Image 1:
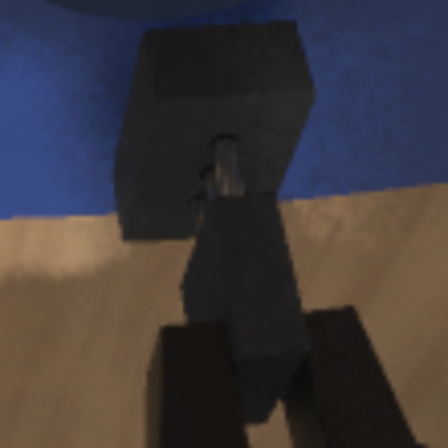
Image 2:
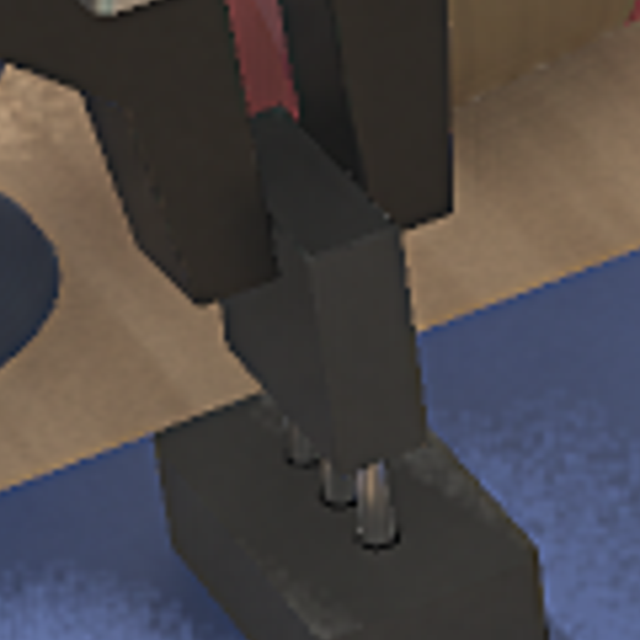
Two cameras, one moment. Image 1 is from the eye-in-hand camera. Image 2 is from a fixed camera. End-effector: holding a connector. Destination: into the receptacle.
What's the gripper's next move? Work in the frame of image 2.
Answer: It's lined up and straight, so slide it straight in.
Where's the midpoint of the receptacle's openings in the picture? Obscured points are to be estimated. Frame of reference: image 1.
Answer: (214, 172)
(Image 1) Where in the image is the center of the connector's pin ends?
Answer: (212, 174)
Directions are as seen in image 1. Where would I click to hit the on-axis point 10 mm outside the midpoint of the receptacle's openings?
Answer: (231, 259)
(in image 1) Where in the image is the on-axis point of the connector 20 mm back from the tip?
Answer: (247, 354)
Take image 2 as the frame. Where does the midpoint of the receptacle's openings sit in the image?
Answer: (343, 493)
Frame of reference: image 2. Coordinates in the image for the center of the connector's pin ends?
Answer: (341, 493)
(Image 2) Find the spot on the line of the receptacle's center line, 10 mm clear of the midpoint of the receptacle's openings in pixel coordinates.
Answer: (324, 365)
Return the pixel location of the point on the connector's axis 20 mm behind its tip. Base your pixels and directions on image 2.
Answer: (303, 231)
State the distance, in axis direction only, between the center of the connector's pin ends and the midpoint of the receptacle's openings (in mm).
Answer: 0.2 mm
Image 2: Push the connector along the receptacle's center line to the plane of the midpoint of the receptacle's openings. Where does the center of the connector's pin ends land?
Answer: (342, 495)
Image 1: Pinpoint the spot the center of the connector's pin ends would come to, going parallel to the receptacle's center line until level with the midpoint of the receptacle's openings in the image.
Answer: (212, 173)
